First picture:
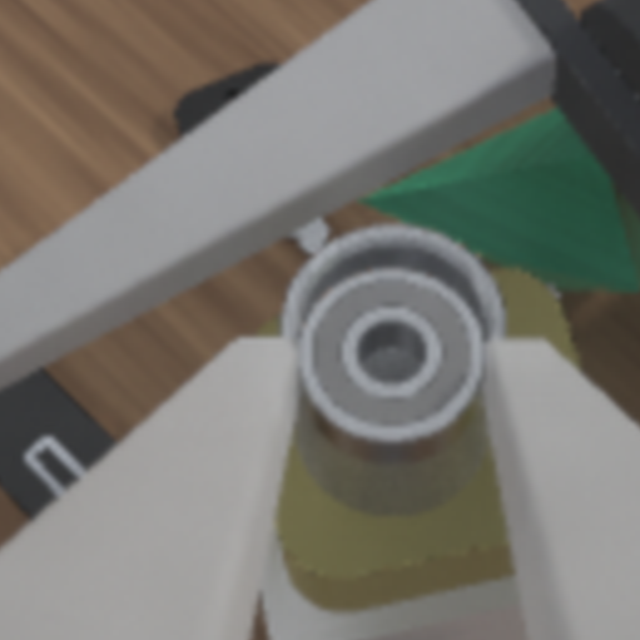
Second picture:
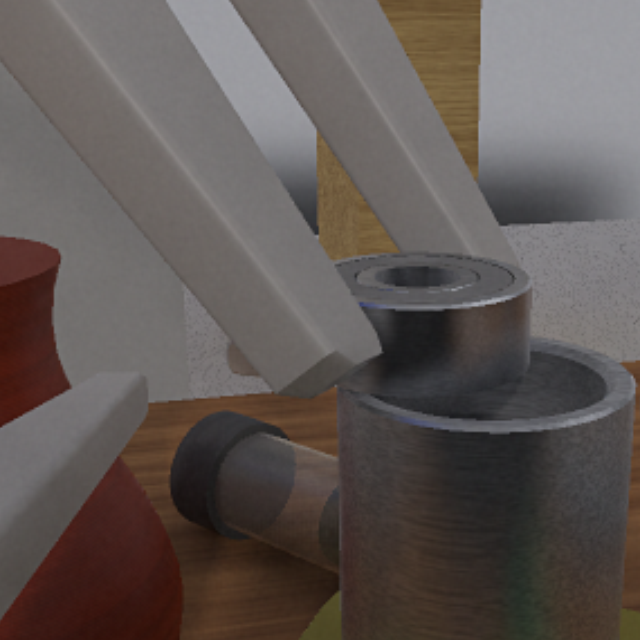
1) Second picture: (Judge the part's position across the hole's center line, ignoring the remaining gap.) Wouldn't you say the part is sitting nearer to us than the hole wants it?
No
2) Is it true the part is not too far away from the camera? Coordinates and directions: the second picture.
No
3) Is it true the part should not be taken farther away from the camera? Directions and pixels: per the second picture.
Yes
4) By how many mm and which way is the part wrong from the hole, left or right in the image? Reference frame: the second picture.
7 mm left
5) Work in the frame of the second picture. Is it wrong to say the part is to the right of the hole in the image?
Yes
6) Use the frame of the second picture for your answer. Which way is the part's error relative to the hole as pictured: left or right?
Left
